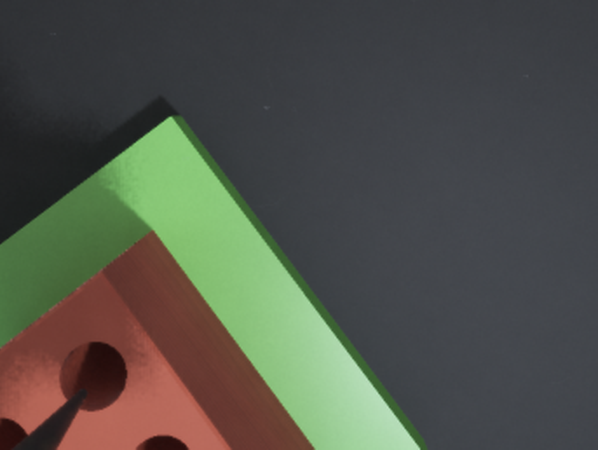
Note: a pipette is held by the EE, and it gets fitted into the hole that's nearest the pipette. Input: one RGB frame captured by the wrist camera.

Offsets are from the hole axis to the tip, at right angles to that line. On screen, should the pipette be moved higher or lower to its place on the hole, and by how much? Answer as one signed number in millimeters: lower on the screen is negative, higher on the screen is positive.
+0.8 mm
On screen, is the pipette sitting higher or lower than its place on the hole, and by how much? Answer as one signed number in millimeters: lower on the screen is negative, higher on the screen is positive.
-0.8 mm
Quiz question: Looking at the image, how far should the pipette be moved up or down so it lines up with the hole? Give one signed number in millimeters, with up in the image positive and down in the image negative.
+0.8 mm
